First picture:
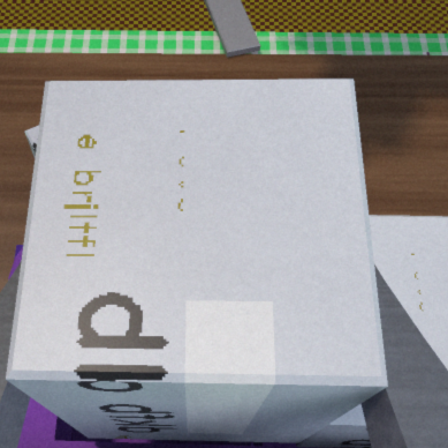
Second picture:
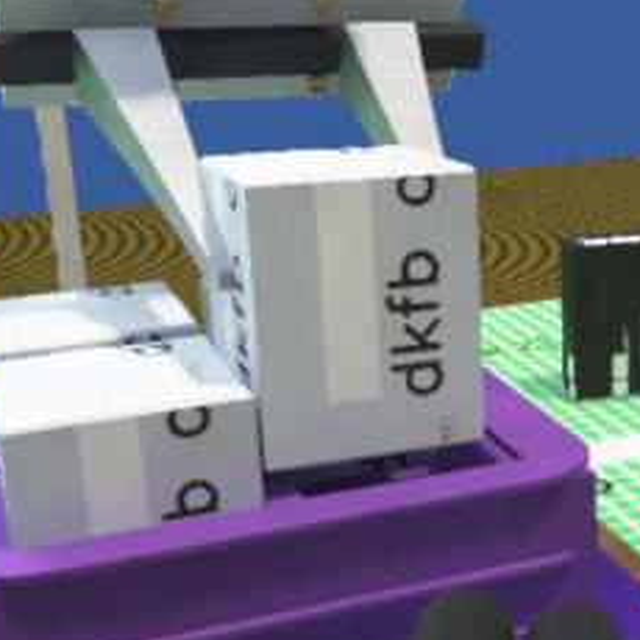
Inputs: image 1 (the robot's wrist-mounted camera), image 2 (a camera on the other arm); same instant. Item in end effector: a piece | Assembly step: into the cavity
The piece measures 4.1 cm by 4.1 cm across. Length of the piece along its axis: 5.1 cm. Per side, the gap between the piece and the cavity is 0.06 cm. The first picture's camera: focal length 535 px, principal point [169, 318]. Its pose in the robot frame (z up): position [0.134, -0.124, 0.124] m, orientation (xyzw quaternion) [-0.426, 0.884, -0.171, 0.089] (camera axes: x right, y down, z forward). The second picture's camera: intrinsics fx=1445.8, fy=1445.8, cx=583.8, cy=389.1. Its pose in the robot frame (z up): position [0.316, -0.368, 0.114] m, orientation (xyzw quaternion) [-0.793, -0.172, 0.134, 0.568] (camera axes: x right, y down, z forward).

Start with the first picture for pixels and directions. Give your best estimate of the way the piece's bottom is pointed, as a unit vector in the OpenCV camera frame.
[0.04, 0.34, 0.94]
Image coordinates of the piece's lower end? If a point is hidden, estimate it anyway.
[194, 340]
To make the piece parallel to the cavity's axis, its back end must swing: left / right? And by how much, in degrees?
2° right
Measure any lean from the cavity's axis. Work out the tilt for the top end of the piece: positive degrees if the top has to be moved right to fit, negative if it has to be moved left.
+2°
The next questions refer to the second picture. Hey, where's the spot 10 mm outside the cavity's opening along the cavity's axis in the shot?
[380, 393]
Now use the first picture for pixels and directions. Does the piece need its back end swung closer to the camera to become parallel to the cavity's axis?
no
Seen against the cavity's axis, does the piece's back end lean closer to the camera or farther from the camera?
closer
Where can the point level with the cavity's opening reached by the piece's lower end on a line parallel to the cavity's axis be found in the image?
[193, 346]
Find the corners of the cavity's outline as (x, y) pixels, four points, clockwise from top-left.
[74, 255], [257, 259], [264, 446], [54, 440]
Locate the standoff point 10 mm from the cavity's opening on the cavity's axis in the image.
[161, 327]
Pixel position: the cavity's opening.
[162, 344]
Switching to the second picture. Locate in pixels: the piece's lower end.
[347, 428]
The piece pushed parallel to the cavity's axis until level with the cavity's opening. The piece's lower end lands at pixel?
[349, 447]
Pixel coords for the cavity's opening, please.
[383, 442]
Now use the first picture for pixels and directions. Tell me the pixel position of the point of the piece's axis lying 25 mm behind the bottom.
[194, 295]
